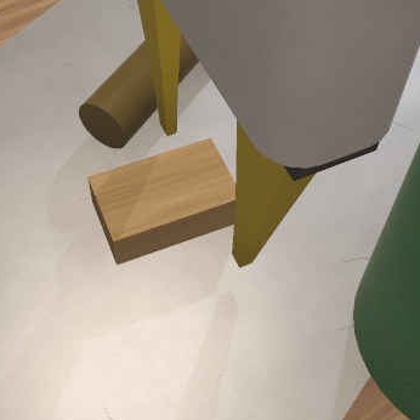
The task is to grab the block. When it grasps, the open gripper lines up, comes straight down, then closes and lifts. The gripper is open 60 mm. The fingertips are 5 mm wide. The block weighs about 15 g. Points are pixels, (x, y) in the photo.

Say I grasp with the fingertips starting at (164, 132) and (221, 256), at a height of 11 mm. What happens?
It's held firmly, and lifts cleanly.
